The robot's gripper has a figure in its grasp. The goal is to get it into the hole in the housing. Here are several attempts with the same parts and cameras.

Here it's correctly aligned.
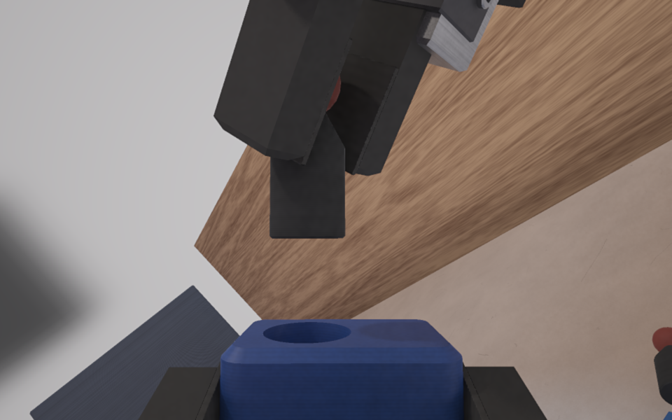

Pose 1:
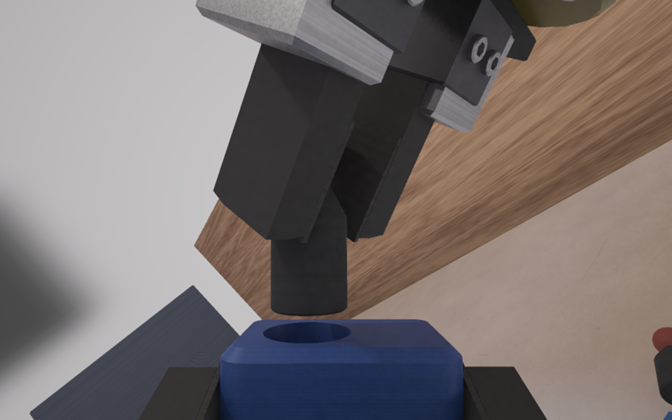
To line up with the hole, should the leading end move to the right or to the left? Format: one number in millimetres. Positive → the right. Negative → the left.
0
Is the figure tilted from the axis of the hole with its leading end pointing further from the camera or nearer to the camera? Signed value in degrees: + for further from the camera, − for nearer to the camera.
0
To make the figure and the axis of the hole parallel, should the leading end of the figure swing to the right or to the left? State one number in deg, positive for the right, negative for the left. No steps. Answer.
0
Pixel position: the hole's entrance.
(307,331)
